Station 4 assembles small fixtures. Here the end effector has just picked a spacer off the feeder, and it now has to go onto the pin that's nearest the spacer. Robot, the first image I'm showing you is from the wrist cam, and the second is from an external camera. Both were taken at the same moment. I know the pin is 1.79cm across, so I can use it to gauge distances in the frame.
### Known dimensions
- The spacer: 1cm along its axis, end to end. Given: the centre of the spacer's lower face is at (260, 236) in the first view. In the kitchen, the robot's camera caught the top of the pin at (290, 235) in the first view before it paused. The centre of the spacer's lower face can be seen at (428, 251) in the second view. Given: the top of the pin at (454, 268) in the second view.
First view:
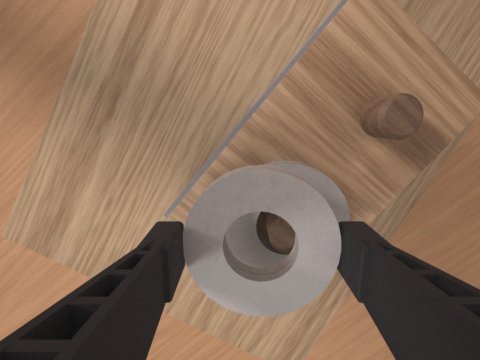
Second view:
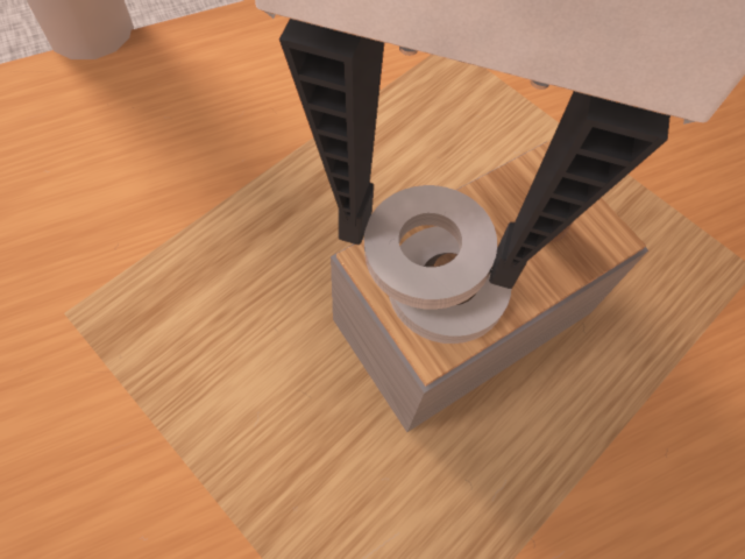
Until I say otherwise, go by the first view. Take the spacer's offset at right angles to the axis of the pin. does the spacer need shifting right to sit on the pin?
yes

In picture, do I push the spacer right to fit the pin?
Yes

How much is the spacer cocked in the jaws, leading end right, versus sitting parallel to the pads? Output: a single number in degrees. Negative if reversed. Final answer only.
4

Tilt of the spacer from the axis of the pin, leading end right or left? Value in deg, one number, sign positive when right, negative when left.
4

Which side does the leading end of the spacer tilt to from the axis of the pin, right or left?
right

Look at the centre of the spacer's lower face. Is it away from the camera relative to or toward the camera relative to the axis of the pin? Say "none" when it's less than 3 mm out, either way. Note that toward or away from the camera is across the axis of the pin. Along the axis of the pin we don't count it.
toward

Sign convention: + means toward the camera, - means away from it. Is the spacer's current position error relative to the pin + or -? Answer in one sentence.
The error is +.
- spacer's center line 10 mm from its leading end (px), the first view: (260, 247)
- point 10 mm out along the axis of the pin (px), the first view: (295, 246)
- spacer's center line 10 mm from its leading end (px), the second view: (430, 239)
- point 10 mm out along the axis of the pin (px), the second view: (457, 257)
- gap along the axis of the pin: 5 mm
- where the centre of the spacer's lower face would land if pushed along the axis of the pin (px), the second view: (427, 256)
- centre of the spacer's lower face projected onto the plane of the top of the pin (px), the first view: (259, 231)

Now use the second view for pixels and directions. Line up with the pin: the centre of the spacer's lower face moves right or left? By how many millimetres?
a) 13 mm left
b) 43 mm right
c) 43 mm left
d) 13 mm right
d

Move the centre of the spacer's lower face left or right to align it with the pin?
right

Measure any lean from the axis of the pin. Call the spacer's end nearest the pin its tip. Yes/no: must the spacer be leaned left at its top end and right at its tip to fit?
no

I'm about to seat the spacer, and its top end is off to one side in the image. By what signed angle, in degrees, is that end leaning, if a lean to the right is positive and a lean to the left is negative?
-4°
